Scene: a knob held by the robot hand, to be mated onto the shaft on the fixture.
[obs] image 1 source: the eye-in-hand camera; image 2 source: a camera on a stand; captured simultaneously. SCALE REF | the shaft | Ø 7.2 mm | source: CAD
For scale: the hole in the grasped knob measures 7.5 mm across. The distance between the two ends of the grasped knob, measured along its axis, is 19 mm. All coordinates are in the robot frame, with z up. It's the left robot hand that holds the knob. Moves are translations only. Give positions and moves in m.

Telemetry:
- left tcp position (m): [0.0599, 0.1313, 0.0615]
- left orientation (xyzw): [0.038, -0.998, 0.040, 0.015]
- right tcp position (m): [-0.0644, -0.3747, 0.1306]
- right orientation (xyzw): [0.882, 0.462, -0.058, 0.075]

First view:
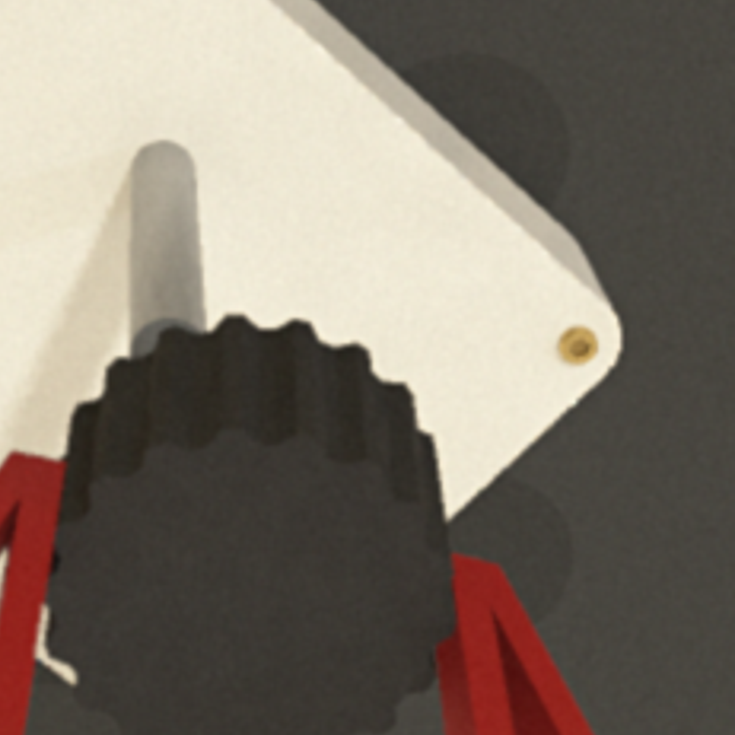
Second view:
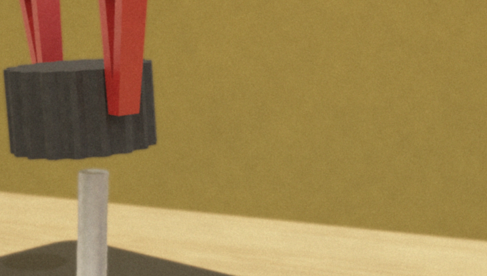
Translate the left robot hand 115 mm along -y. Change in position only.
[0.0000, -0.1150, 0.0000]
